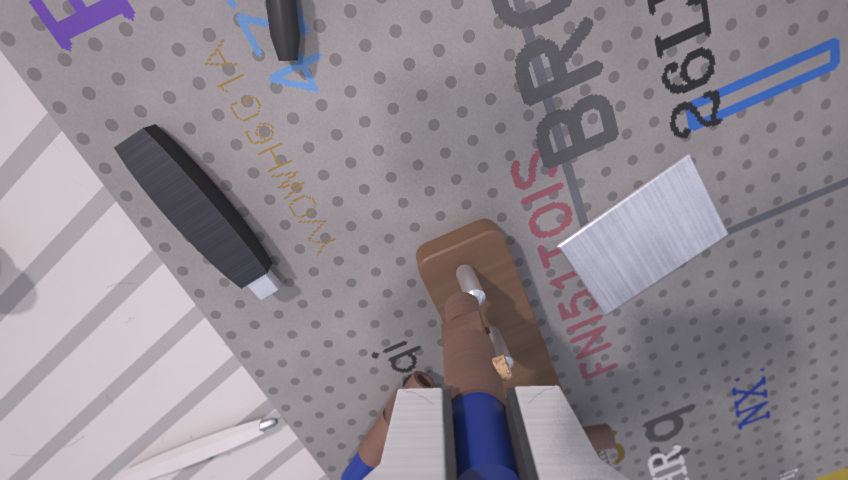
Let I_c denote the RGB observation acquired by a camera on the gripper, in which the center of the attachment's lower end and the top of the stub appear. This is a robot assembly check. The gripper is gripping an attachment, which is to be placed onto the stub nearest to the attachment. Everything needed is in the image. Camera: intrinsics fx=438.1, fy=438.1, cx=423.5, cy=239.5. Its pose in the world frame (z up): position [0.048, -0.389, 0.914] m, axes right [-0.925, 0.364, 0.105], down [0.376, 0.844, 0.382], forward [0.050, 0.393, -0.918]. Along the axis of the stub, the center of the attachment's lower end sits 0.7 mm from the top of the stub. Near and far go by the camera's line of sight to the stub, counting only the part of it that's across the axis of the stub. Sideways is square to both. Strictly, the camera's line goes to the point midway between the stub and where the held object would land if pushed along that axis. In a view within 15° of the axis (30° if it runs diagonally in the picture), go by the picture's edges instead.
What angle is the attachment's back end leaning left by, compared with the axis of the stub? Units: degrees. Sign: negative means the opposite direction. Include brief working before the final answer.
Leading end at (462, 306)
50 mm back along its center line: (479, 428)
If it were straight, that would be at (505, 427)
The difference has a component of 24.4 px left
At about 4.62 px/mm, that's 24.4 / 4.62 = 5.3 mm
Its back end leans asin(5.3 / 50) = 6° that way, so its leading end points right
So: 6
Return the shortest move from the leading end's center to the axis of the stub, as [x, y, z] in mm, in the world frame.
[-5.0, 0.4, 0.0]
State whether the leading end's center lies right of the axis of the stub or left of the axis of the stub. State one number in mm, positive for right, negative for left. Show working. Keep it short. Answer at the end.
Leading end at (462, 306), stub at (476, 300)
Gap along the axis ≈ 0.7 mm
Pushed straight on, it lands at (461, 305)
Its miss has a component of 15.6 px left
Scale that way ≈ 3.1 px/mm
Offset = 15.6 / 3.1 = 5.0 mm
So: -5.0
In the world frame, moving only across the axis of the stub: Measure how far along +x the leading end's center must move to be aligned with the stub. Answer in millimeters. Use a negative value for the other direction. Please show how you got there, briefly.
Move right ≈ 5.0 mm, along [-1.00, 0.02, 0.00]
Move farther from the camera ≈ 0.3 mm, along [0.02, 1.00, 0.00]
x: 5.0 × -1.0 + 0.3 × 0.02 = -5.0 mm
So: -5.0
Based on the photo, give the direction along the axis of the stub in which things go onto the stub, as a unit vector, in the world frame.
[0.00, 0.00, -1.00]
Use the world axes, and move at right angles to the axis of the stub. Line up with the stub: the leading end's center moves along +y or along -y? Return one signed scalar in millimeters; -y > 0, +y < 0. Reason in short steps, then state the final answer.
Move right ≈ 5.0 mm, along [-1.00, 0.02, 0.00]
Move farther from the camera ≈ 0.3 mm, along [0.02, 1.00, 0.00]
y: 5.0 × 0.02 + 0.3 × 1.0 = 0.4 mm
So: -0.4
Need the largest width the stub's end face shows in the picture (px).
11 px
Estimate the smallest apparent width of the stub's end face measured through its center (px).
9 px
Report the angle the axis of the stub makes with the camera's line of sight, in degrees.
33 degrees
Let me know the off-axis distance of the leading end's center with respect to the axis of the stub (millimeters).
5.0 mm
